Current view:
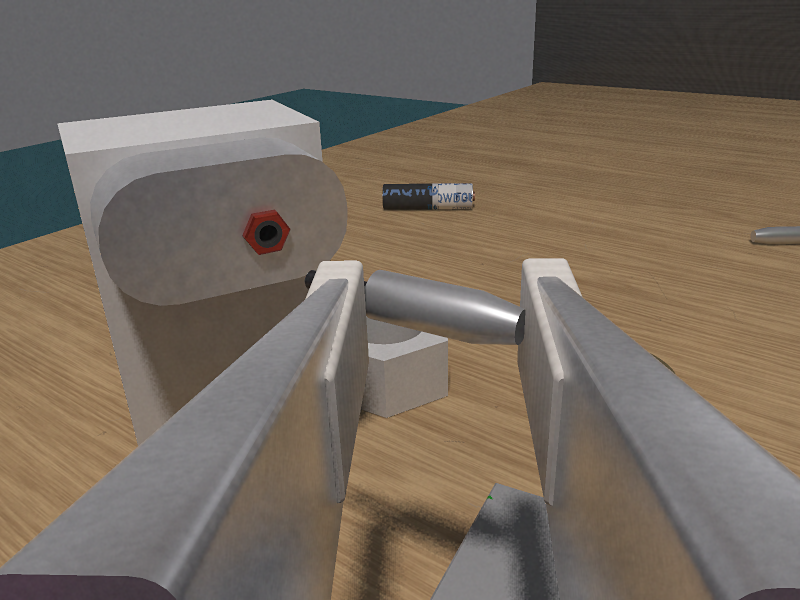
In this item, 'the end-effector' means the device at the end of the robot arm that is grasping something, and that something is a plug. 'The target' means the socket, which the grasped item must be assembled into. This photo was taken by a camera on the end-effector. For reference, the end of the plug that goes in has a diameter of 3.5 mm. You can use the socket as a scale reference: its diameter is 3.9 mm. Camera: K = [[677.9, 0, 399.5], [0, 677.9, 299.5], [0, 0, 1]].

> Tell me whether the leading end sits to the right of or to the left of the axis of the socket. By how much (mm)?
left, 0.4 mm
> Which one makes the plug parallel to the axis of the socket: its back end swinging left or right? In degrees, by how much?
left, 33°
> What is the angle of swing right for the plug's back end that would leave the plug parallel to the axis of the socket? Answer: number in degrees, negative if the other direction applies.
-33
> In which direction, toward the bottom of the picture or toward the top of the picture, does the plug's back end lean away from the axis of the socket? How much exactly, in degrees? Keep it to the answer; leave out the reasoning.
up, 1°
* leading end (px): [308, 279]
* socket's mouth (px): [268, 234]
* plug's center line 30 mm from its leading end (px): [464, 314]
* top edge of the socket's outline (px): [267, 225]
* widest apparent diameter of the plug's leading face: 14 px
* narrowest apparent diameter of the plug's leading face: 8 px
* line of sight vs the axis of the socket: 24°
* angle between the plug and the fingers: 63°
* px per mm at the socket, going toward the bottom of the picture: 4.6
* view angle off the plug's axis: 54°
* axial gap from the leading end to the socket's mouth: 25.1 mm
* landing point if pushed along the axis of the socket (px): [266, 235]
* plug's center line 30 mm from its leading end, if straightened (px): [382, 355]
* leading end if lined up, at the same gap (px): [310, 277]
